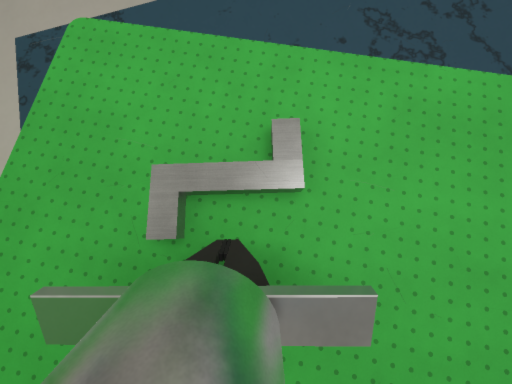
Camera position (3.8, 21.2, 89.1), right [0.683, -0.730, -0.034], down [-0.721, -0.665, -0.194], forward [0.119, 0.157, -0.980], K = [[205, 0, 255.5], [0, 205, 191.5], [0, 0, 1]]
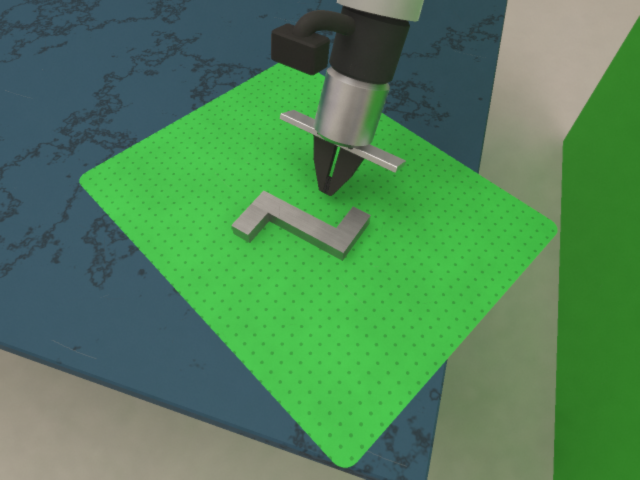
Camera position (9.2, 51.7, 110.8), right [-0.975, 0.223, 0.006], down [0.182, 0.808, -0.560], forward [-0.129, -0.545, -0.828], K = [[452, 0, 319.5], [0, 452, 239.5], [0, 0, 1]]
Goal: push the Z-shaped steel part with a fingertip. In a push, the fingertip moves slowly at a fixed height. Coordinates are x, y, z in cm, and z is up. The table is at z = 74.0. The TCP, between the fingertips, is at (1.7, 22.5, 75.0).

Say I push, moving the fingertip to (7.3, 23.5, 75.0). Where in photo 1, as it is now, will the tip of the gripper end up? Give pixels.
(273, 173)

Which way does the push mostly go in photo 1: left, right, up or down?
up

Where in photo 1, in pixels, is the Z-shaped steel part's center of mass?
(228, 178)

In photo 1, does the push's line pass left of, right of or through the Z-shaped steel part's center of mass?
Right of it

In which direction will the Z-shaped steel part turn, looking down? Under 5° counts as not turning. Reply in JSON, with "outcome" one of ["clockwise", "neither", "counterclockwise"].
{"outcome": "counterclockwise"}
